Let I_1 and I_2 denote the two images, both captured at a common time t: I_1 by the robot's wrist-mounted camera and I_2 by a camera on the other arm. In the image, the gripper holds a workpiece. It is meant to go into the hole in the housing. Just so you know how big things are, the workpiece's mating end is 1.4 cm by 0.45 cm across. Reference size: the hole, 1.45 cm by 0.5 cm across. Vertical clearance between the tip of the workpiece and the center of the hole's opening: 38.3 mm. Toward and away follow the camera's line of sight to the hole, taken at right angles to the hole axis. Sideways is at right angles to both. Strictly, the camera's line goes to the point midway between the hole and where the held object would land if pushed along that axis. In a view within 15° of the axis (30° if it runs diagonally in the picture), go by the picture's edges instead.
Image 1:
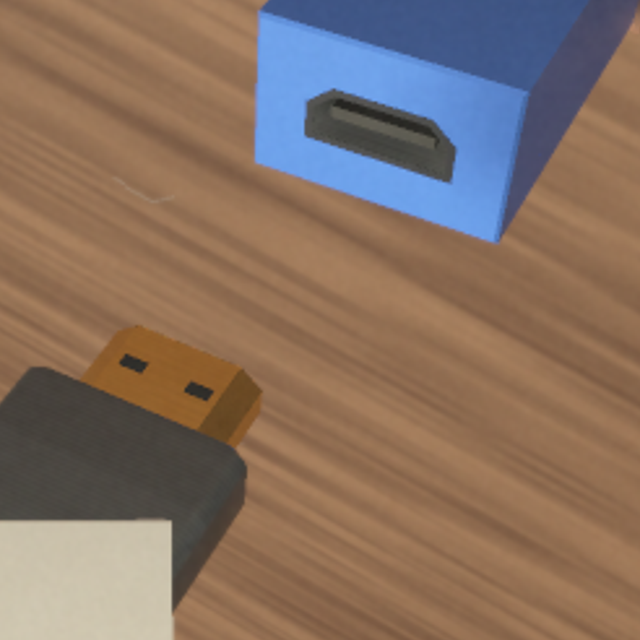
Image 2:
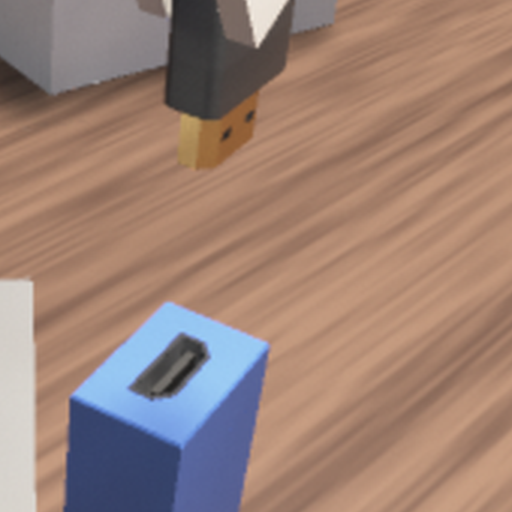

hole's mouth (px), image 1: [379, 132]
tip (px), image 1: [190, 362]
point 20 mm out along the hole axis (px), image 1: [290, 255]
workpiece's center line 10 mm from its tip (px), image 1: [131, 441]
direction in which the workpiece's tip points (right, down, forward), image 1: [0.48, -0.72, 0.50]
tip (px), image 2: [219, 148]
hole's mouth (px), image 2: [173, 368]
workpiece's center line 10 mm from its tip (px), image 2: [227, 79]
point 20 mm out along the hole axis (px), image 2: [187, 258]
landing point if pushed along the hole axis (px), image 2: [191, 372]
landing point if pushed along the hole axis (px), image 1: [376, 109]
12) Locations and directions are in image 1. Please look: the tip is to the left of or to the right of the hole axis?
left
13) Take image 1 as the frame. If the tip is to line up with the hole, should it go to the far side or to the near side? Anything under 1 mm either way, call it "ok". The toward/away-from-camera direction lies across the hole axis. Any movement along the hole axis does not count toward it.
far side
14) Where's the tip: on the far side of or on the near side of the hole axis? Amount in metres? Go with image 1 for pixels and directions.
near side, 0.0021 m
